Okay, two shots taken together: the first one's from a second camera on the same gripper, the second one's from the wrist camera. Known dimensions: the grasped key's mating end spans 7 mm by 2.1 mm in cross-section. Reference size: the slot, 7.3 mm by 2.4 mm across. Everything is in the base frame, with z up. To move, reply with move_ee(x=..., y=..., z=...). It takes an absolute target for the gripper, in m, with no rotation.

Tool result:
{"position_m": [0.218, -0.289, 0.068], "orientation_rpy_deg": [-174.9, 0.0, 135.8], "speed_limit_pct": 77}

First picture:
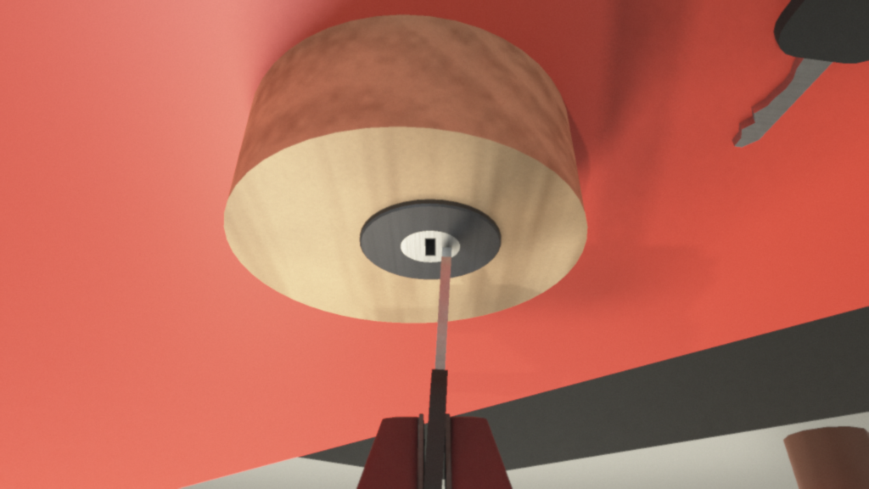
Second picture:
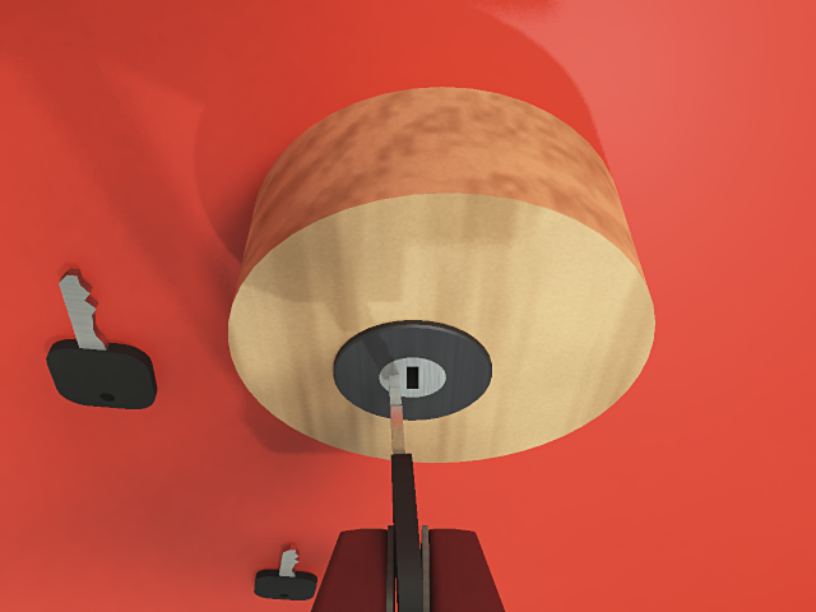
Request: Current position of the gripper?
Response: [0.218, -0.289, 0.068]
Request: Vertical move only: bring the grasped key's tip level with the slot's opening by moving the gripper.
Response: move_ee(x=0.218, y=-0.289, z=0.068)
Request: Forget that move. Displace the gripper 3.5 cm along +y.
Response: move_ee(x=0.218, y=-0.254, z=0.068)
